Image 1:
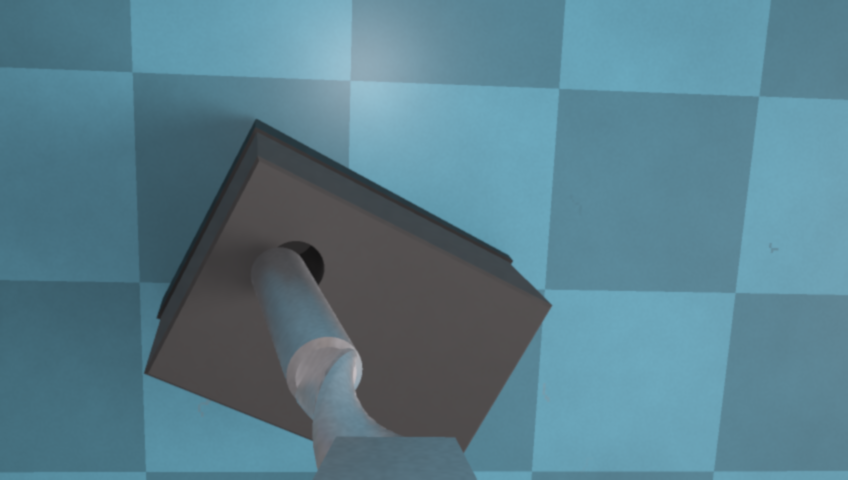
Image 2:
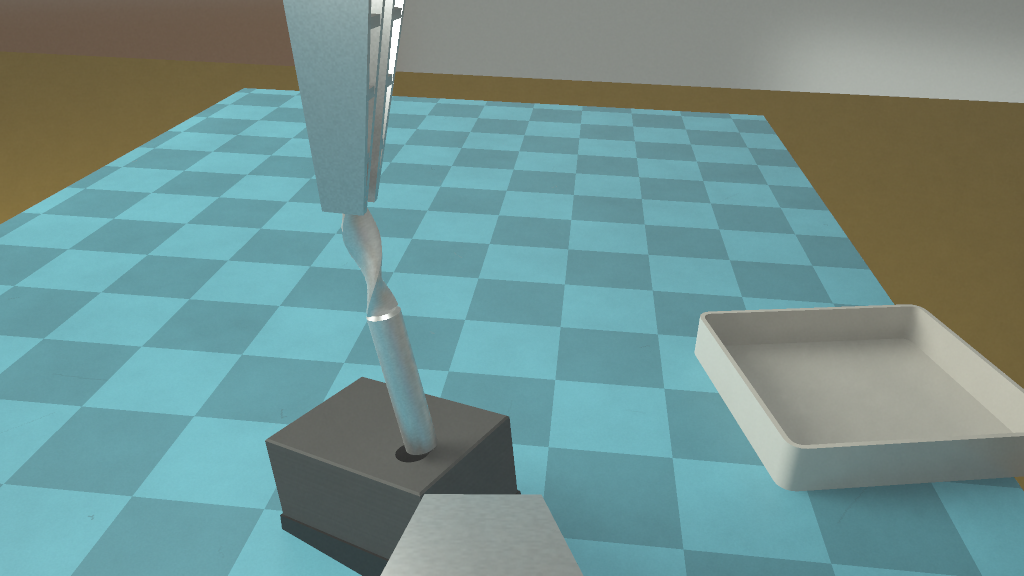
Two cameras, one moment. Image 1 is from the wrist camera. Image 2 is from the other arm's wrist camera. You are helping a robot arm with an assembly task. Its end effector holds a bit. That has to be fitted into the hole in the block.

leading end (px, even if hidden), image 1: (277, 272)
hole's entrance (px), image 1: (295, 268)
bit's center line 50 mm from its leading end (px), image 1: (320, 363)
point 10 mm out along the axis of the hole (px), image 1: (297, 283)
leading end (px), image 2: (422, 447)
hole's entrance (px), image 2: (412, 452)
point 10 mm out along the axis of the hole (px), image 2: (408, 428)
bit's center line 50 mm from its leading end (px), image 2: (386, 322)
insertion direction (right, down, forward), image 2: [0.09, 0.92, 0.39]
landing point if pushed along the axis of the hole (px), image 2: (423, 451)
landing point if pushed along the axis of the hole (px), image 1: (277, 270)
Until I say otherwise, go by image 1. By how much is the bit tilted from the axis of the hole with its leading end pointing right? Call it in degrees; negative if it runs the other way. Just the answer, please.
-6
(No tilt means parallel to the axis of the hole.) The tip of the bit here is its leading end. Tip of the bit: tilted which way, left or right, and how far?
6° to the left
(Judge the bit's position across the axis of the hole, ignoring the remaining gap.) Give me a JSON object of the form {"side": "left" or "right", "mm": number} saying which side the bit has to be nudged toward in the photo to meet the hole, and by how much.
{"side": "right", "mm": 3.8}
